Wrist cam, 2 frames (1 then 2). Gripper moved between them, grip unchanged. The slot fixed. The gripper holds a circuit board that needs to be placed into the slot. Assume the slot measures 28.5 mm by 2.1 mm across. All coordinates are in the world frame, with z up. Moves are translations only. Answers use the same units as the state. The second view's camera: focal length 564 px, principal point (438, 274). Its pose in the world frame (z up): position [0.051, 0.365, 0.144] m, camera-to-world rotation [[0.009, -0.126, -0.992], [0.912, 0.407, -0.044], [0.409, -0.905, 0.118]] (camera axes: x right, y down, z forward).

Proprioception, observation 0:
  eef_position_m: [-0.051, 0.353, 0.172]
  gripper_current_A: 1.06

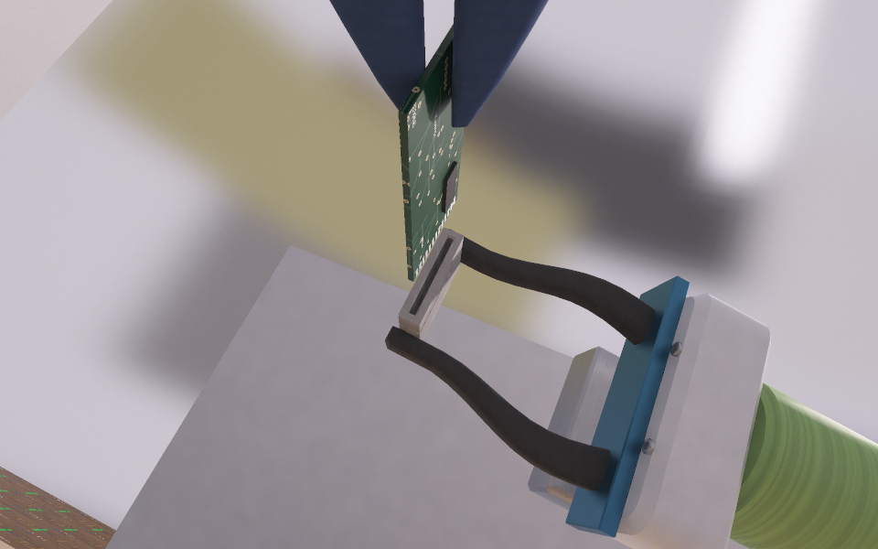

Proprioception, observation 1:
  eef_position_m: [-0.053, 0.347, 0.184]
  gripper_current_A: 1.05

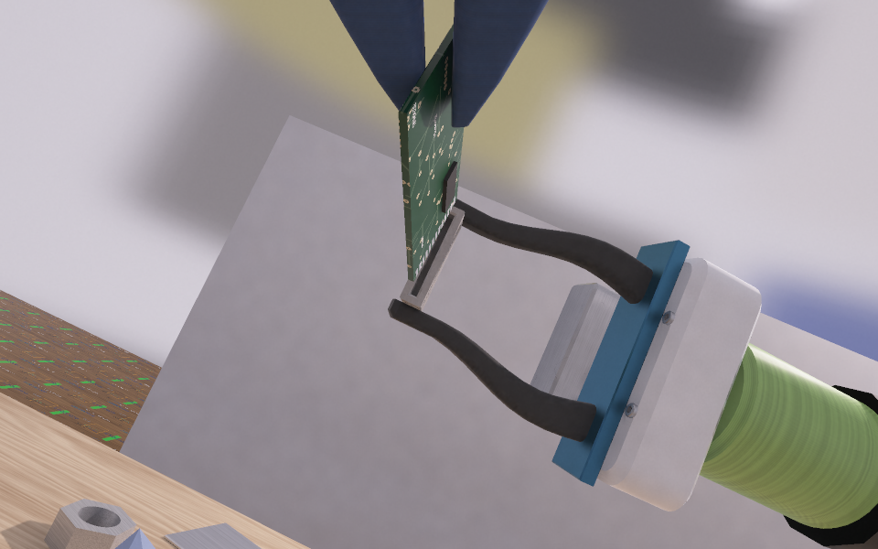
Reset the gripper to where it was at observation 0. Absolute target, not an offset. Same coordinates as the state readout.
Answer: [-0.051, 0.353, 0.172]
